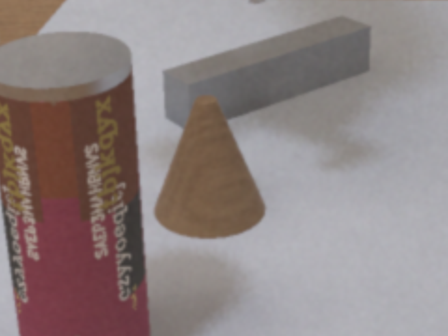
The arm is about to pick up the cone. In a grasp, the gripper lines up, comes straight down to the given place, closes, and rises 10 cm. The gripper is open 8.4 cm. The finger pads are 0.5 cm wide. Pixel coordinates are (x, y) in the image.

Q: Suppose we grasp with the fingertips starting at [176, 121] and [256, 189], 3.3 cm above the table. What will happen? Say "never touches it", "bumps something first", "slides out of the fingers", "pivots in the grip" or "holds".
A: holds
